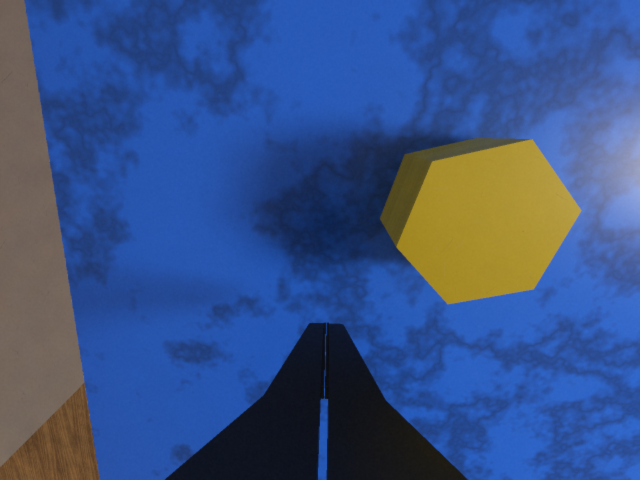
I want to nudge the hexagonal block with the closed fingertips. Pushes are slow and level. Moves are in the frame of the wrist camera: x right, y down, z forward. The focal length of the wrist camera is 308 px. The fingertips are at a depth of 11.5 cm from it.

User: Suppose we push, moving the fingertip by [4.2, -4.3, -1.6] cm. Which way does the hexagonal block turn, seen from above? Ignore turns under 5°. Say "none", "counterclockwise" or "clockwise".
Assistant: clockwise

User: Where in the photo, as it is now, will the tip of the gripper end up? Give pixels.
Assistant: [458, 206]

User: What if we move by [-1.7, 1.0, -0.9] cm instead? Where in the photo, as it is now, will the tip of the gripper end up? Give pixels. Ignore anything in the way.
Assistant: [276, 364]

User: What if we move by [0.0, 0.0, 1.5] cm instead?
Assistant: [325, 316]

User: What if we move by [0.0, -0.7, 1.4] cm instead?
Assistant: [325, 300]

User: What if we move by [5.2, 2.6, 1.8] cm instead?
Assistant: [446, 376]

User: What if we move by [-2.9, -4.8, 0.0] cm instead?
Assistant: [249, 198]

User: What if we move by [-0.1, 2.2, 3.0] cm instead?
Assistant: [321, 356]
